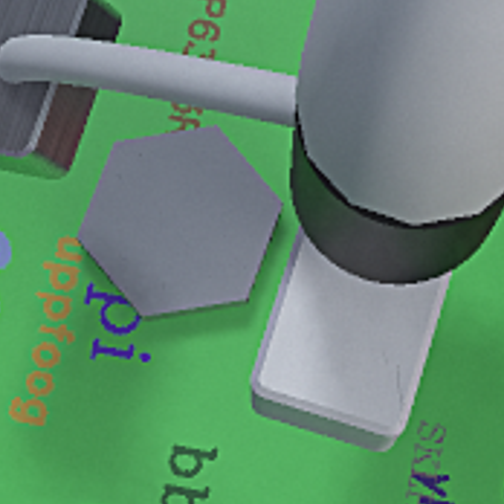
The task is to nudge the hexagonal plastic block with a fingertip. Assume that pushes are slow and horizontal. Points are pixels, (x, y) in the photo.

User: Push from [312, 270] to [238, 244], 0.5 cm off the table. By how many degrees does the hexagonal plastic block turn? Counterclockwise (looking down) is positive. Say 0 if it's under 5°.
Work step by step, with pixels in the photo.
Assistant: In the photo, it goes mostly left.
The center of mass is at [180, 223].
The push's line passes through the center of mass.
Pushing left, through the center of mass, slides it with almost no turn.
Answer: 0
